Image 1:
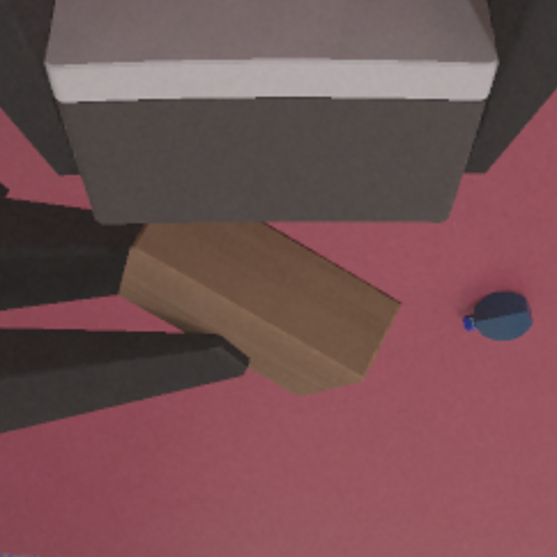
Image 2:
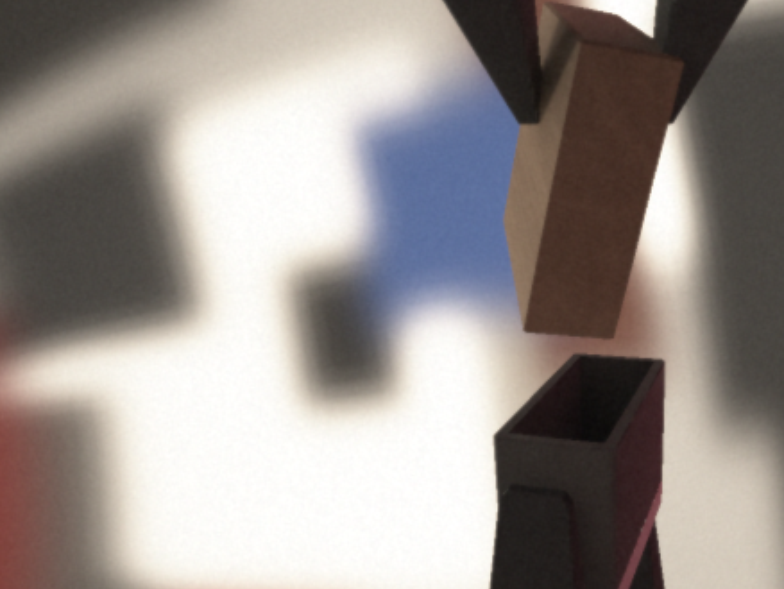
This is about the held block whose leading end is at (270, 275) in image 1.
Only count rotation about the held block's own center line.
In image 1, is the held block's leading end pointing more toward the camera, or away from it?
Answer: toward
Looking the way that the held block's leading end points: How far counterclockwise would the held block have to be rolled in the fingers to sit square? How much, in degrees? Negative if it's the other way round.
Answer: -11
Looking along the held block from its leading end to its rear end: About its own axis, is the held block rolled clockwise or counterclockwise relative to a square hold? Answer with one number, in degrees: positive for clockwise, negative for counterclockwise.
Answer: 11
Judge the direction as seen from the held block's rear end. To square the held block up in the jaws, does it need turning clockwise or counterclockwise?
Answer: clockwise
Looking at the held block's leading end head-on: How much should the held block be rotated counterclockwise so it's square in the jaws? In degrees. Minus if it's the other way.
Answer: 11
